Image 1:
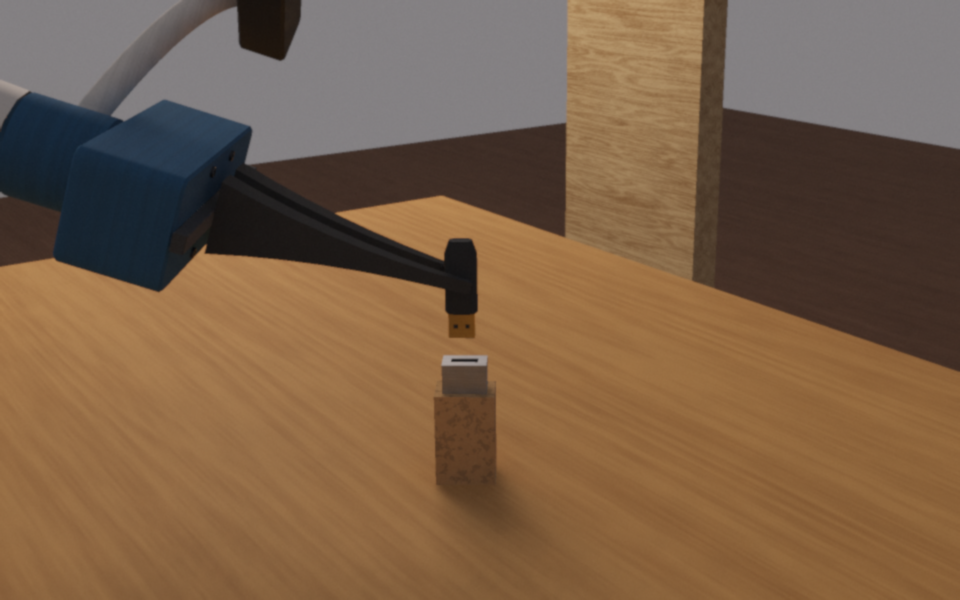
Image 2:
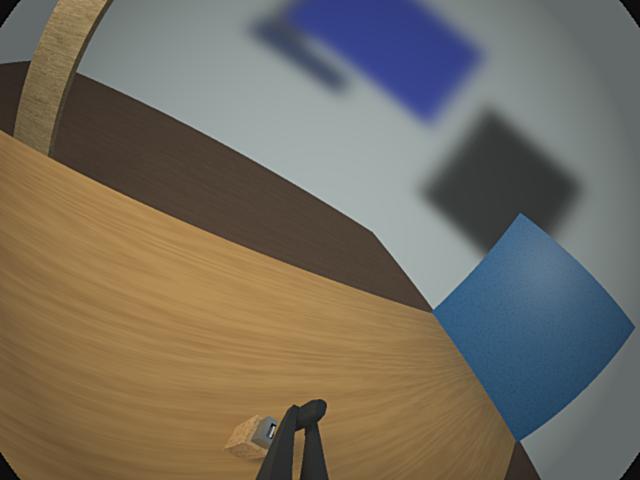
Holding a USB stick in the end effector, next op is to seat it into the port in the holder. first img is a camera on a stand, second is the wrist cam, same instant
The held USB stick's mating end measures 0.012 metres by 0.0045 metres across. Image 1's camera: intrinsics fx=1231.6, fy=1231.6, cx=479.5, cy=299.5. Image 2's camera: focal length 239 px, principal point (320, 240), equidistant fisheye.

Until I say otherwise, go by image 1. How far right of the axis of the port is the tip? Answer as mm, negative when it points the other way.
-1
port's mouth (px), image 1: (464, 360)
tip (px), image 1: (462, 336)
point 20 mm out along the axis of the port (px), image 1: (463, 319)
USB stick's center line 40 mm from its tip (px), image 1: (460, 252)
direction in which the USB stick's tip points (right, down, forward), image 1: [0.01, 0.95, 0.31]
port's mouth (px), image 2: (271, 431)
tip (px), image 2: (278, 428)
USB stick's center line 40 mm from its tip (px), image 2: (315, 410)
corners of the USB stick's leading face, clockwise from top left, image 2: (278, 419), (284, 423), (278, 436), (273, 433)
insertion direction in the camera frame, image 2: [-0.60, 0.73, 0.32]
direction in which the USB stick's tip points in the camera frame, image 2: [-0.60, 0.73, 0.32]
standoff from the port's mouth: 11 mm
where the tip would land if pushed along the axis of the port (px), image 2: (270, 431)
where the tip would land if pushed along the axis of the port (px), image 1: (462, 359)
